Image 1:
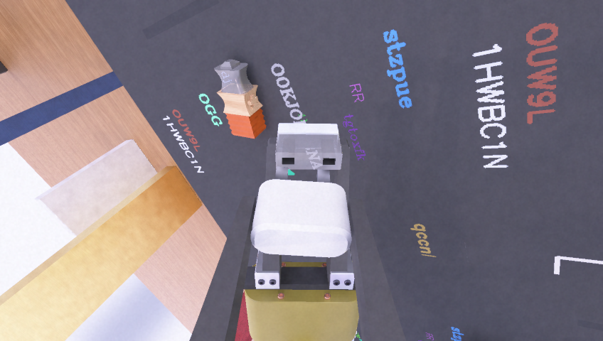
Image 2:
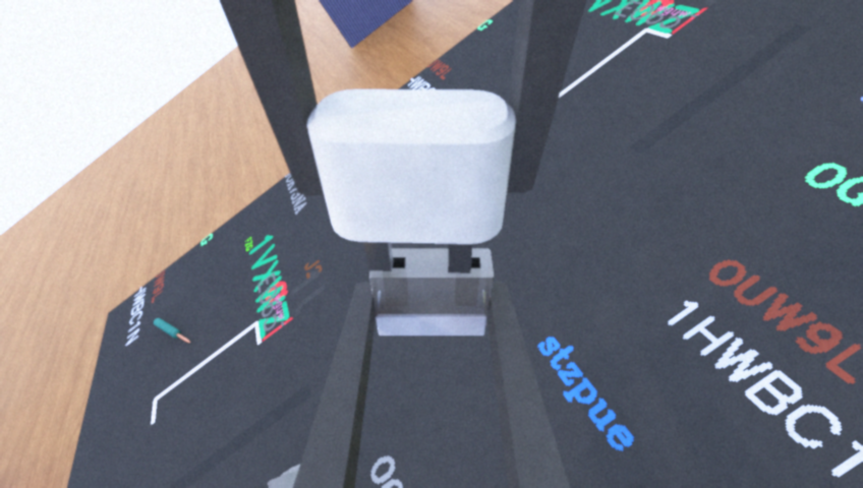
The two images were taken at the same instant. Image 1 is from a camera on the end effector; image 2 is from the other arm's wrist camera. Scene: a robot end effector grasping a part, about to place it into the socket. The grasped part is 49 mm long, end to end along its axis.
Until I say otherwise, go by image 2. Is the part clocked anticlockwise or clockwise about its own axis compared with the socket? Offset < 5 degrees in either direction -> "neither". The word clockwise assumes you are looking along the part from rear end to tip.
neither
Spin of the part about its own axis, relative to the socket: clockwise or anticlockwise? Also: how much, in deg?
Clockwise, 3 degrees
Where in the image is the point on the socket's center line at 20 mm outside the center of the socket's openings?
(431, 211)
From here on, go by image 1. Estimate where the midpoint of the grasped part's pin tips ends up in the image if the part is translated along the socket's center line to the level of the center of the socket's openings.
(302, 167)
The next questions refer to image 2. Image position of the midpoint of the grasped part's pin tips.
(420, 267)
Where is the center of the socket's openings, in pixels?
(431, 262)
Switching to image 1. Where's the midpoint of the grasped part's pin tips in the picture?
(302, 170)
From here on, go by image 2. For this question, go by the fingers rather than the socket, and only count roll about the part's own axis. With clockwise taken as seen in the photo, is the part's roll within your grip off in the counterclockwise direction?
No
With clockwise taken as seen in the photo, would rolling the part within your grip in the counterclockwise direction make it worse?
No
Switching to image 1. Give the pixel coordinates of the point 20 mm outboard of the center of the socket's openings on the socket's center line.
(309, 186)
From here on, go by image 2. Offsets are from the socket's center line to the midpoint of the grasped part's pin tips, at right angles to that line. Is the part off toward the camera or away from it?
toward
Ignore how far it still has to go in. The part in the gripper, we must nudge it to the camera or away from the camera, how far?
Away from the camera, 4.3 mm.
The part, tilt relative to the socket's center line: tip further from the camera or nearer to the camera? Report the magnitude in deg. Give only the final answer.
0 degrees
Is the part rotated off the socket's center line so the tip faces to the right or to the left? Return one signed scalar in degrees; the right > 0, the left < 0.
1
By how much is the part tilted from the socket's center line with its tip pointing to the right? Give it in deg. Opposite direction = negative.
1
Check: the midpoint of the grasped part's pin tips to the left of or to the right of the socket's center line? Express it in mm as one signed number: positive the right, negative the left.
-3.2
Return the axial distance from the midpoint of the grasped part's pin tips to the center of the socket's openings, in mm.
2.7 mm
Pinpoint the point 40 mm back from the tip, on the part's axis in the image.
(413, 146)
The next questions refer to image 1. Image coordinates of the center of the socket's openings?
(308, 161)
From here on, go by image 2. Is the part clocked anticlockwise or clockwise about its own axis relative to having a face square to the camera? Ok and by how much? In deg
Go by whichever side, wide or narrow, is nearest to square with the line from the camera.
Clockwise, 7 degrees
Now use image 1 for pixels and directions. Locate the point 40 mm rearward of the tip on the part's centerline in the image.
(301, 227)
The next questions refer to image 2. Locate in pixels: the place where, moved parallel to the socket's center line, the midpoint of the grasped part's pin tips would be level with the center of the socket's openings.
(420, 274)
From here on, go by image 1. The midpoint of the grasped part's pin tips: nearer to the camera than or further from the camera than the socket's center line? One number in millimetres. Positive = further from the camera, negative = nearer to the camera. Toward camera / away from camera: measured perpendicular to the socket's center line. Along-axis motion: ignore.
4.2
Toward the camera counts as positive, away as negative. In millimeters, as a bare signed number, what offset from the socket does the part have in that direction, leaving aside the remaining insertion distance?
-4.2
